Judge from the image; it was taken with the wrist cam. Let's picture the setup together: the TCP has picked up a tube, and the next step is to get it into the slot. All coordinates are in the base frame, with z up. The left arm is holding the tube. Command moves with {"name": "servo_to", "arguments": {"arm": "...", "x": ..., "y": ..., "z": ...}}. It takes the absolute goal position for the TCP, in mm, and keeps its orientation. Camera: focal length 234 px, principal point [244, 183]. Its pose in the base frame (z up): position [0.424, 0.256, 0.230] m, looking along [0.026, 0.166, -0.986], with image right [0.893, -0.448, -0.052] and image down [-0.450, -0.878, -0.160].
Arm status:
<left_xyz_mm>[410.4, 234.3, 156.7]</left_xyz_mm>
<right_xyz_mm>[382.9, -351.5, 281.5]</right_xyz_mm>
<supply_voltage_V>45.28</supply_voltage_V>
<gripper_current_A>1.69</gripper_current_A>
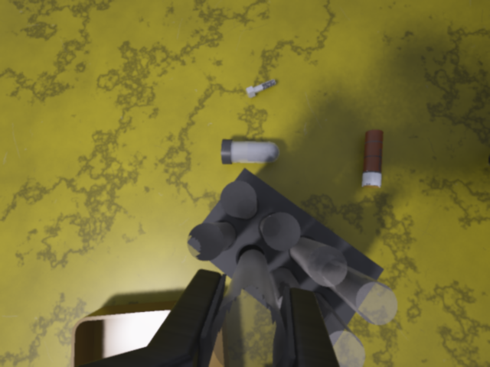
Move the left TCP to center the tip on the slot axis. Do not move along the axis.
{"name": "servo_to", "arguments": {"arm": "left", "x": 410.2, "y": 236.4, "z": 156.7}}
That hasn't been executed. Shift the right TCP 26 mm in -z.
{"name": "servo_to", "arguments": {"arm": "right", "x": 382.9, "y": -351.5, "z": 255.5}}
